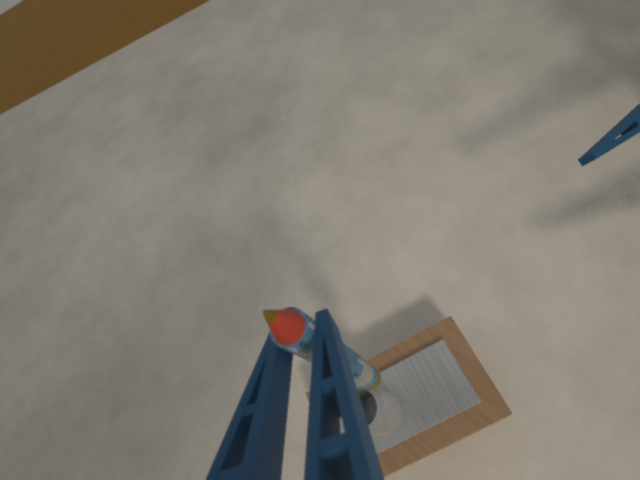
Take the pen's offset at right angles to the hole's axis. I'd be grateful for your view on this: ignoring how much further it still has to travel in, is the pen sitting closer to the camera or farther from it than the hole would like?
closer

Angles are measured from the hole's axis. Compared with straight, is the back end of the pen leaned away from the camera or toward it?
Toward the camera

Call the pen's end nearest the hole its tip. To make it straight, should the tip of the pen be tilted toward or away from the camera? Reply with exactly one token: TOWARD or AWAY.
TOWARD

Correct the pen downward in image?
Yes

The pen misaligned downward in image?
No

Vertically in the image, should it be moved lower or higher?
Lower
